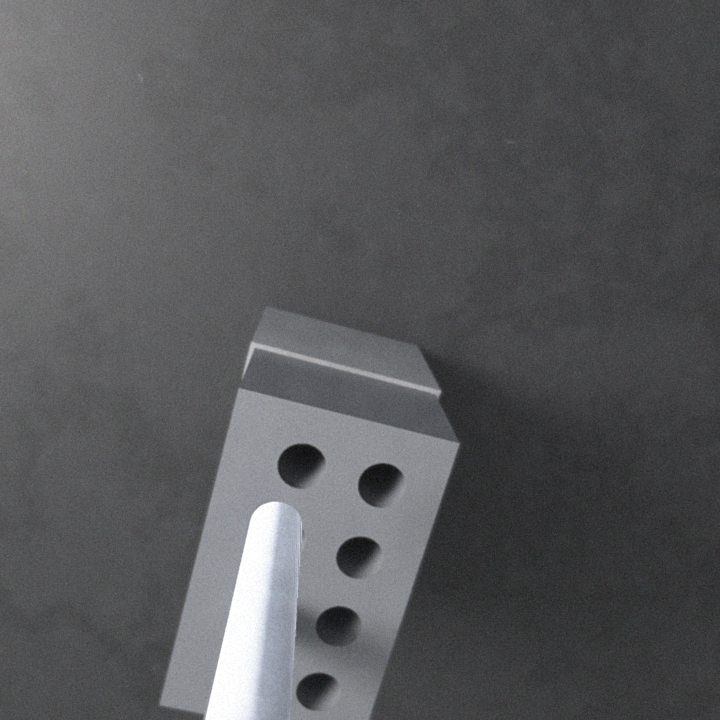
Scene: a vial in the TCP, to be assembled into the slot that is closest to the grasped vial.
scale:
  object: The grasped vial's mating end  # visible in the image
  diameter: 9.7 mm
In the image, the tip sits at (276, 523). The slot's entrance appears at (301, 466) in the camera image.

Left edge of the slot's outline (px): (277, 463)
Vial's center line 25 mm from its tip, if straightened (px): (266, 598)
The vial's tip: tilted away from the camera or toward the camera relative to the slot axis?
Away
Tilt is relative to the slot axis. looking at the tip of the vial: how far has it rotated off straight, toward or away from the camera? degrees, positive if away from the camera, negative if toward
+2.2°
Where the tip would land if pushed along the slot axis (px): (284, 465)
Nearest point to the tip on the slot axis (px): (297, 524)
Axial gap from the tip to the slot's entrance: 28 mm
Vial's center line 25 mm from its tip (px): (266, 592)
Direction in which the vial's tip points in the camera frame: [-0.05, -0.21, 0.98]
